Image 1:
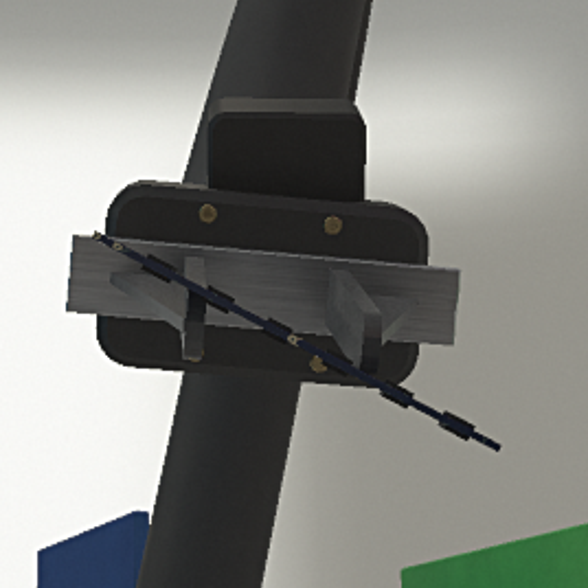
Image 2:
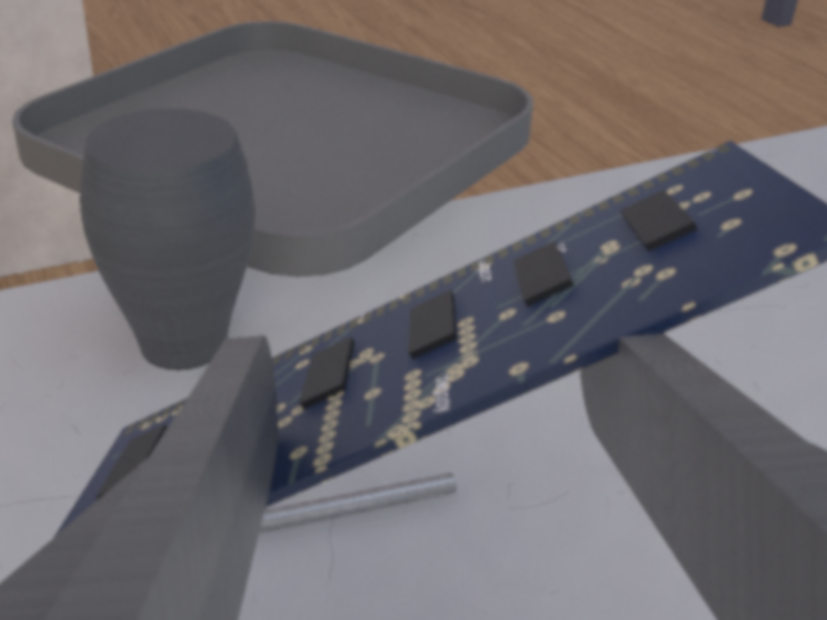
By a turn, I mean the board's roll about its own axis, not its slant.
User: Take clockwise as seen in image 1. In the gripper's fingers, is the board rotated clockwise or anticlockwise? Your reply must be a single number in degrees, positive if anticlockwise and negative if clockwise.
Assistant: -23
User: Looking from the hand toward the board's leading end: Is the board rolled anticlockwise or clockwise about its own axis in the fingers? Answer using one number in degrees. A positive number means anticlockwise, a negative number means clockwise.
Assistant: 23
